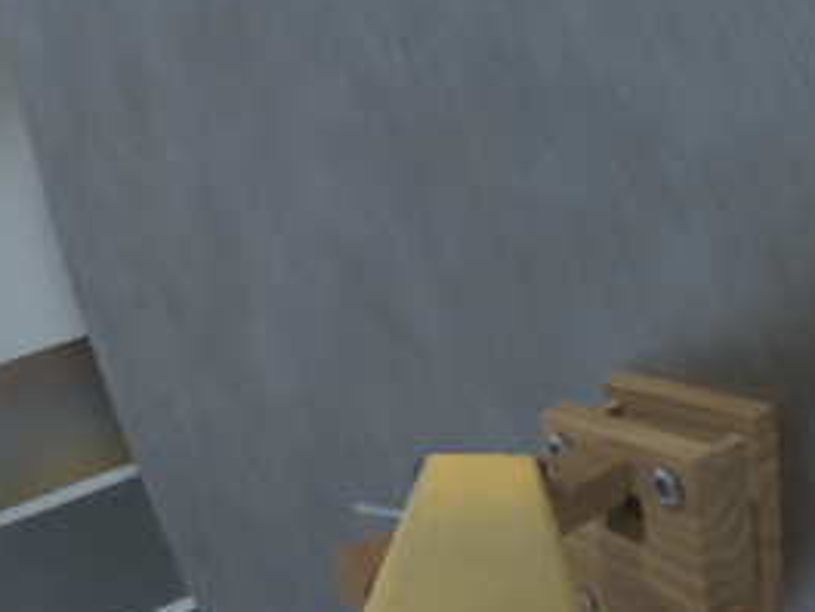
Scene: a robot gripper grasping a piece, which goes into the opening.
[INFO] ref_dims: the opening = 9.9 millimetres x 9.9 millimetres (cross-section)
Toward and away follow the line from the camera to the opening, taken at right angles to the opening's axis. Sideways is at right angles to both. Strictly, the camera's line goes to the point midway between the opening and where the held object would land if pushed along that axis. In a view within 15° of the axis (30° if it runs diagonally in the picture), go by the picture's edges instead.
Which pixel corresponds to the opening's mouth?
x=623, y=514
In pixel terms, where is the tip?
x=609, y=468
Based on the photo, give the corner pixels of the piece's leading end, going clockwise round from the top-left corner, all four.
x=591, y=434, x=630, y=458, x=627, y=503, x=589, y=478
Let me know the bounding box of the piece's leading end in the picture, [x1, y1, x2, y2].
[589, 434, 630, 503]
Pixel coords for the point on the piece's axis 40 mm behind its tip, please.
x=409, y=566
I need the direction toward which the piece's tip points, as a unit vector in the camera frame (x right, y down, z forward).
[0.80, -0.21, 0.57]
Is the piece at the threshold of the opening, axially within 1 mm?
yes
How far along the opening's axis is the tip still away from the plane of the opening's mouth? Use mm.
0.5 mm
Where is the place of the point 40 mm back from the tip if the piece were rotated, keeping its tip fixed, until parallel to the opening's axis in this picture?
x=418, y=578
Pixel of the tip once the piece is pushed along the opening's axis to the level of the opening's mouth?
x=611, y=467
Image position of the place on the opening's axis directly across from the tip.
x=621, y=515
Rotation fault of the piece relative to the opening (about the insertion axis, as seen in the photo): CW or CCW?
CW
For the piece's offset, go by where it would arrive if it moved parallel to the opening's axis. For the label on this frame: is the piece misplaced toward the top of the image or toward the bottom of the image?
Top
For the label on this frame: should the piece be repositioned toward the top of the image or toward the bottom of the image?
Bottom
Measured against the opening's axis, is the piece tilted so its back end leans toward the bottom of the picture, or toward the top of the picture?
up
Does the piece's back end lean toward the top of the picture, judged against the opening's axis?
yes
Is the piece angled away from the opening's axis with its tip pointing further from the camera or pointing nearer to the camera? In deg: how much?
nearer, 1°
